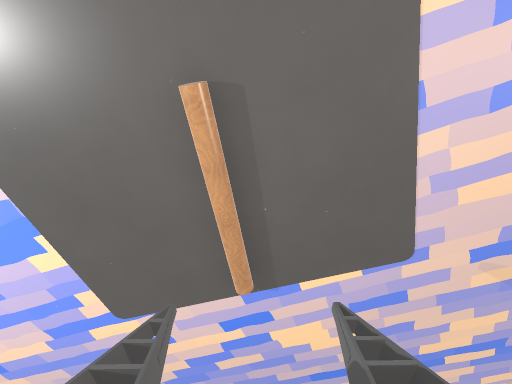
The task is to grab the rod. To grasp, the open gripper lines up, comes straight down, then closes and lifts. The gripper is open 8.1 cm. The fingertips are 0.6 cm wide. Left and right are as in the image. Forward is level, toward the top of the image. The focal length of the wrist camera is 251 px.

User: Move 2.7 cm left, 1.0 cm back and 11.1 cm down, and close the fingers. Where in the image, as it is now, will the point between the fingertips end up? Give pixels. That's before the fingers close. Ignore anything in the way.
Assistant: (224, 207)

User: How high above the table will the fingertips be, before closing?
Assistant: 1.0 cm

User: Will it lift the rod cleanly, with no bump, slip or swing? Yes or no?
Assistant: Yes
